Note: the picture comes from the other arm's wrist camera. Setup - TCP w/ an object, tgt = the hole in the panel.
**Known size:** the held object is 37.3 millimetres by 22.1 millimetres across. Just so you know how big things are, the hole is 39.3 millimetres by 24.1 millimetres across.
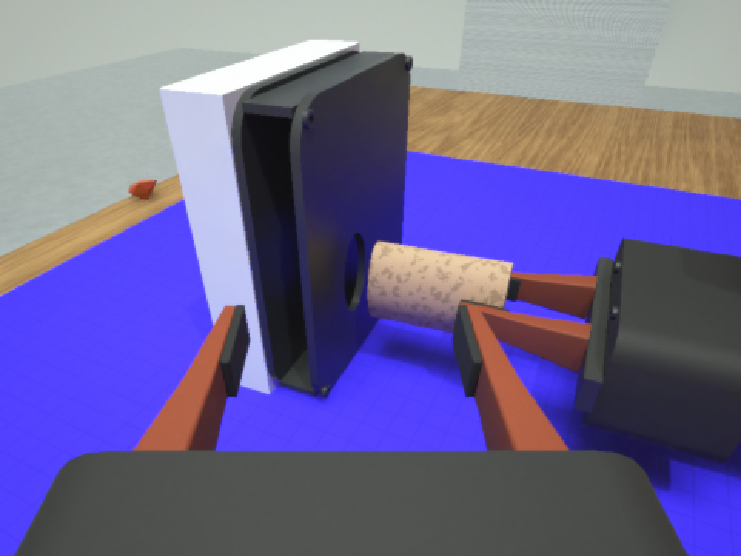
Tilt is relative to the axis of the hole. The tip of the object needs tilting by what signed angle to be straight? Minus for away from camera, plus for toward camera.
-2°
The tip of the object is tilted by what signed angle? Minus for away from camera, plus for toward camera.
+2°
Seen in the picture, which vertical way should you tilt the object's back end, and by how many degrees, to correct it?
Down, 2°
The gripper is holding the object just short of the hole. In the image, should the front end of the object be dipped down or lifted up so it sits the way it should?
up
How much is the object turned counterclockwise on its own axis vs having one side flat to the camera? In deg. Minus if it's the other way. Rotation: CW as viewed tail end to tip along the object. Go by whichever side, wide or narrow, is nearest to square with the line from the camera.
33
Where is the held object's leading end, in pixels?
[375, 280]
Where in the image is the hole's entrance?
[355, 273]
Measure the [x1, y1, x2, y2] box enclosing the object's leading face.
[367, 241, 383, 316]
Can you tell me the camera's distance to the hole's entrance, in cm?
23.3 cm
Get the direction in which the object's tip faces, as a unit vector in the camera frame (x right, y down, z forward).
[-0.93, -0.21, 0.30]
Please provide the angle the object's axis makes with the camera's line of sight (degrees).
74°
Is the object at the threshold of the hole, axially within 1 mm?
No
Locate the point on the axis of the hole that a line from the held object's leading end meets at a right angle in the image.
[376, 277]
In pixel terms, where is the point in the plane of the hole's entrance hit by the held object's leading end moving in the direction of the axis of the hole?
[355, 275]
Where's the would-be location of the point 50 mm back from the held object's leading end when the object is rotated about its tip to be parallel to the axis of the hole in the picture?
[487, 304]
